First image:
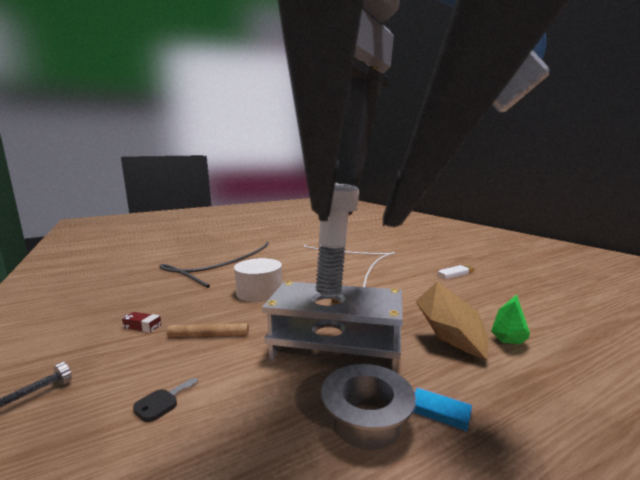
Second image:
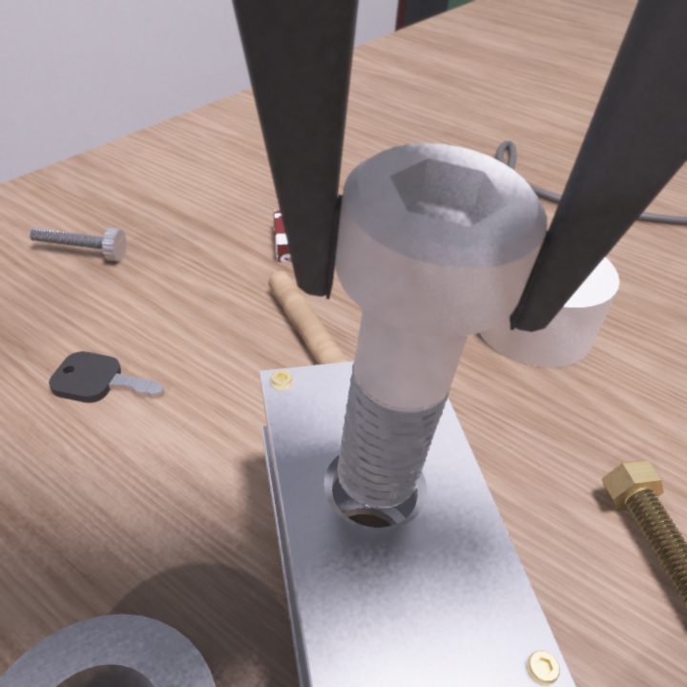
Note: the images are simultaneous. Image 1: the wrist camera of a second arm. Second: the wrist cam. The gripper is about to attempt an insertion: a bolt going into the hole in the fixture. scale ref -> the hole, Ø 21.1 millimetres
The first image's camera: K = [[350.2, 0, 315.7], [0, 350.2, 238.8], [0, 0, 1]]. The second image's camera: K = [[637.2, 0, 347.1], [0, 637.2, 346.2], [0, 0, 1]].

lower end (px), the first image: [328, 292]
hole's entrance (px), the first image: [328, 298]
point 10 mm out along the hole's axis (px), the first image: [328, 285]
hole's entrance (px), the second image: [375, 484]
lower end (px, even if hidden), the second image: [377, 472]
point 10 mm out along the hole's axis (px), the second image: [379, 459]
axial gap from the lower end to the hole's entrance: 5 mm
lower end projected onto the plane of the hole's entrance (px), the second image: [375, 485]
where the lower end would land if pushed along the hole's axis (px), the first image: [328, 298]
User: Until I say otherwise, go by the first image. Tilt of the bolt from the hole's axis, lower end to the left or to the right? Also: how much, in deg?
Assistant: left, 5°
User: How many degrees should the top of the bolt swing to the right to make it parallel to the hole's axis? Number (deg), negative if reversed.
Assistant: -5
